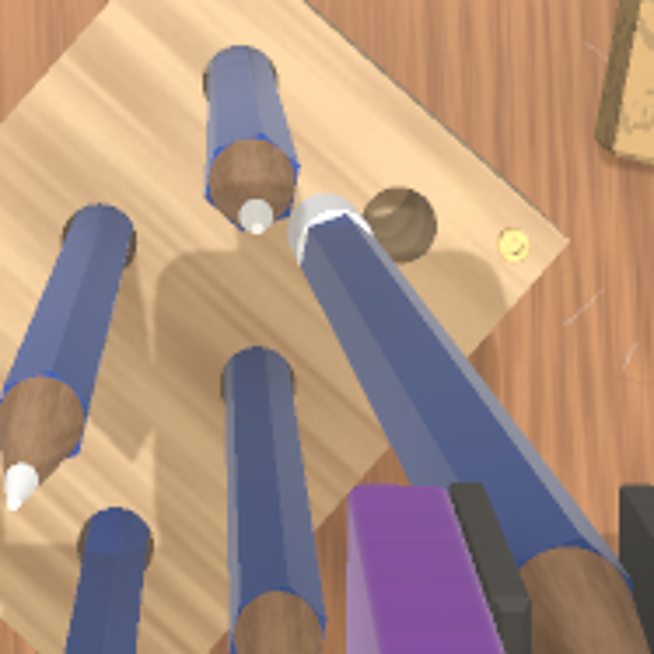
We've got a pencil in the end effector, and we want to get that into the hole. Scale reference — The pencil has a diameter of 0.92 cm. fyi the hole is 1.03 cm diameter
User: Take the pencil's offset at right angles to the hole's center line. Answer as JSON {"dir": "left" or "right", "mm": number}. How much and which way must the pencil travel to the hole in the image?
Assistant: {"dir": "right", "mm": 12}

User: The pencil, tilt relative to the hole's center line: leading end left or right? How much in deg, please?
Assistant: Left, 4°

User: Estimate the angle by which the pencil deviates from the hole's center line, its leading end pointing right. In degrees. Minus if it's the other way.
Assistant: -4

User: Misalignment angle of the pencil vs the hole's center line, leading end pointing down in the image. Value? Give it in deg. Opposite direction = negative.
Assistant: 0

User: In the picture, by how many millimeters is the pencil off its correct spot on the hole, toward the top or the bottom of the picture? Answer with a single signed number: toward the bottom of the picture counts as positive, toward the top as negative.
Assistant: -4 mm
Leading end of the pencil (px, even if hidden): (324,229)
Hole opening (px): (399,225)
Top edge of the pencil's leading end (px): (323,200)
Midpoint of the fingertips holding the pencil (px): (549,631)
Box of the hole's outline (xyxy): [361, 187, 437, 263]
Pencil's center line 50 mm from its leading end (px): (405,359)
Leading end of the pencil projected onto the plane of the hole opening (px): (312,193)
